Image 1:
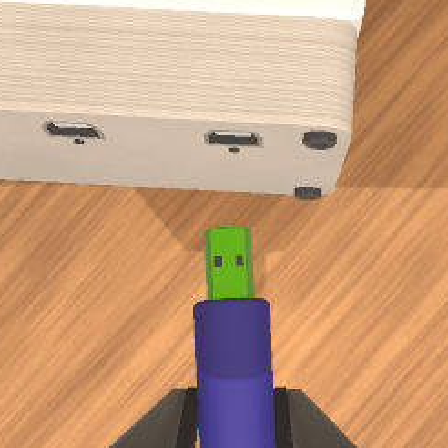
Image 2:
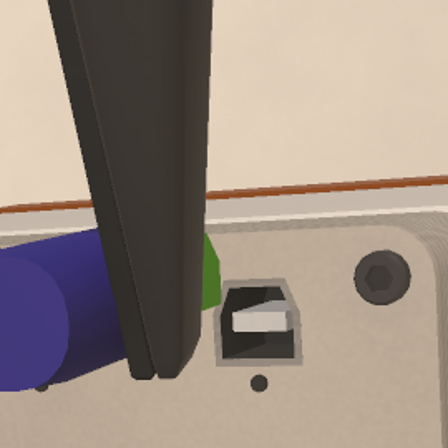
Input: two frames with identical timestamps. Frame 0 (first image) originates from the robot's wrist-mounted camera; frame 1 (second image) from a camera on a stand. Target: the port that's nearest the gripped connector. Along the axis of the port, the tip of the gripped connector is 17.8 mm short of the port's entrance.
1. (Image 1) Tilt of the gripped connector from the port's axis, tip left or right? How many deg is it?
6° left
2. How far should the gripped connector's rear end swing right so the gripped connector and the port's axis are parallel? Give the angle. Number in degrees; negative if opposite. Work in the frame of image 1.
-6
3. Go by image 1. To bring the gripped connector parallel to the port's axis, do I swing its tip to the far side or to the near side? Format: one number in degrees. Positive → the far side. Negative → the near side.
0
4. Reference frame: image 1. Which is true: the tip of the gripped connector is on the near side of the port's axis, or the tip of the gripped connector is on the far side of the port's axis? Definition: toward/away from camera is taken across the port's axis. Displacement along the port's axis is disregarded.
Near side
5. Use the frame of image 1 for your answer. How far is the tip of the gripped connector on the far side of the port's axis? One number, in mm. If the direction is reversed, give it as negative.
-7.9
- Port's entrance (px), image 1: (233, 138)
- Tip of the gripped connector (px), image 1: (227, 230)
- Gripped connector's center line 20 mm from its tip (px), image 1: (233, 349)
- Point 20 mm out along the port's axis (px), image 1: (227, 251)
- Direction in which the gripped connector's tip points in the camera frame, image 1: [-0.05, -1.00, 0.03]
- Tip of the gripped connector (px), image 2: (183, 269)
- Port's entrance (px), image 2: (256, 322)
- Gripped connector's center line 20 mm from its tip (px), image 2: (109, 292)
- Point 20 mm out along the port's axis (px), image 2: (177, 348)
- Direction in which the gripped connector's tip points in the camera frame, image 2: [0.46, -0.21, 0.86]
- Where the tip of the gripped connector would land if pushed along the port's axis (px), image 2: (254, 251)
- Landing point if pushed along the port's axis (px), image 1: (233, 125)
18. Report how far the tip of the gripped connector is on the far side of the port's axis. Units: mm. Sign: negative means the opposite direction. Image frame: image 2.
-2.0
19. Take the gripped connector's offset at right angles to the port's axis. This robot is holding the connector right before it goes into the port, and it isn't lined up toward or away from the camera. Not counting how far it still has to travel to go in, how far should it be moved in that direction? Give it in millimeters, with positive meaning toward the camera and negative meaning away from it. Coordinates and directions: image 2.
-2.0 mm
